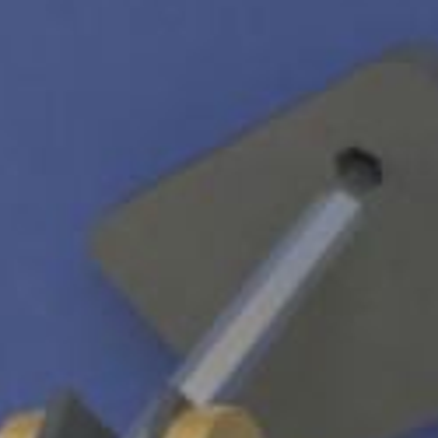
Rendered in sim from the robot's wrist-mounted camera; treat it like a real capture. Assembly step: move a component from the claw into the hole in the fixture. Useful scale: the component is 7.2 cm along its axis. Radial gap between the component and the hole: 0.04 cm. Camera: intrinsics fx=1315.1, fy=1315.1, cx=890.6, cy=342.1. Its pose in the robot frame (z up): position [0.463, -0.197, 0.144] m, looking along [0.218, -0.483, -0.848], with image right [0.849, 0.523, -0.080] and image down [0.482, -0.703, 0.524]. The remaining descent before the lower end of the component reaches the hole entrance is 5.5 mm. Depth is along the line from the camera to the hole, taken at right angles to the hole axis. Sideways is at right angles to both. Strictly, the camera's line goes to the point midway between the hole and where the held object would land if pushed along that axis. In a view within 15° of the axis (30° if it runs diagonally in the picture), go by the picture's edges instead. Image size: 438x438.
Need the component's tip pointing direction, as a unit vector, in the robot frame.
[-0.02, 0.24, -0.97]

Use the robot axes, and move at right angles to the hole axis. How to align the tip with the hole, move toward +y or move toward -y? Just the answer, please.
+y

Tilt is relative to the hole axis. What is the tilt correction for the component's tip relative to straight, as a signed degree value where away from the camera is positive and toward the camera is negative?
+13°

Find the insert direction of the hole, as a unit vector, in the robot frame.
[0.00, 0.00, -1.00]

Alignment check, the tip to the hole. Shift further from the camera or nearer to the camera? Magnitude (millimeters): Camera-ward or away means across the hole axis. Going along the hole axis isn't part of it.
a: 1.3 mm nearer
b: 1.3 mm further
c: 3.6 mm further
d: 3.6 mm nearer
a

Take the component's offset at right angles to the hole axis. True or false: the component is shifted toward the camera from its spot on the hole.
False

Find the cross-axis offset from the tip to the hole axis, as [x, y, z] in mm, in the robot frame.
[-1.2, 1.7, 0.0]

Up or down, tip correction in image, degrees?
Down 5°

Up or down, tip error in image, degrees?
Up 5°

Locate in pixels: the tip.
[343, 206]

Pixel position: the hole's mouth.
[359, 169]

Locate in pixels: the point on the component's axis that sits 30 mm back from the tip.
[196, 393]

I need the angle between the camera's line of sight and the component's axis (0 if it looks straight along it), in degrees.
50°

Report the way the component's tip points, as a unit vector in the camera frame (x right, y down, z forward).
[0.19, -0.69, 0.70]

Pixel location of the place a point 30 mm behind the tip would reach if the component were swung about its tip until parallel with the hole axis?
[206, 343]

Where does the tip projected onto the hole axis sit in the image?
[338, 189]

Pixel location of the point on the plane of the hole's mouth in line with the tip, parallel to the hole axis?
[363, 185]

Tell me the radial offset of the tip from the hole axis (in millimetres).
2.1 mm
